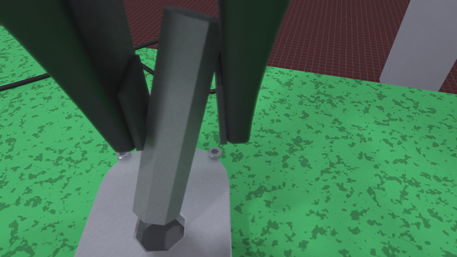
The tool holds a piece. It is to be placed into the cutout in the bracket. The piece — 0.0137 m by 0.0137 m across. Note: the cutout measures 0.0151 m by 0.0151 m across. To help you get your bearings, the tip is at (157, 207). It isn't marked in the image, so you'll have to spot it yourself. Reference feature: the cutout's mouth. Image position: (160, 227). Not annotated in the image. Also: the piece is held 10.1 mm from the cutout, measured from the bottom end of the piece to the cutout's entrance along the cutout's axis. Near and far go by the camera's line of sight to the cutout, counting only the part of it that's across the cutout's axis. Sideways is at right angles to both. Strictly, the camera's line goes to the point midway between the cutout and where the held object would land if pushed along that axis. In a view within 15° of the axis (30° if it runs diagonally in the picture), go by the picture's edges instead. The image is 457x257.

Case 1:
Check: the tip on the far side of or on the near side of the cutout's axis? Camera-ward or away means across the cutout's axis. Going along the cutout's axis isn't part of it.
far side
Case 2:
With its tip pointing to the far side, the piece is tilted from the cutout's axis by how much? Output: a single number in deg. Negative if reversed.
-9
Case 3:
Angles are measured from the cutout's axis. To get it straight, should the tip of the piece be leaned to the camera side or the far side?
Lean it 9° to the far side.
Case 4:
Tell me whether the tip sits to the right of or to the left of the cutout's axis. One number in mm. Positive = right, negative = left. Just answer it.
0.6
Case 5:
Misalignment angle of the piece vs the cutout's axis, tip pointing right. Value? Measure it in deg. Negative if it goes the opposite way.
-19
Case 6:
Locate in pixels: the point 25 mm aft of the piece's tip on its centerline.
(171, 136)
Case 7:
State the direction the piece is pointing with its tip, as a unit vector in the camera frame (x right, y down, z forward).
[-0.25, 0.87, 0.43]
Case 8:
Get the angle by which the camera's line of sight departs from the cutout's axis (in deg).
32
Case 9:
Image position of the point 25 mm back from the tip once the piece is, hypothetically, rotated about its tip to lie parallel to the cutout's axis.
(141, 150)
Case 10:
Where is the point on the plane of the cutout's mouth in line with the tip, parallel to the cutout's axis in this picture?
(161, 225)
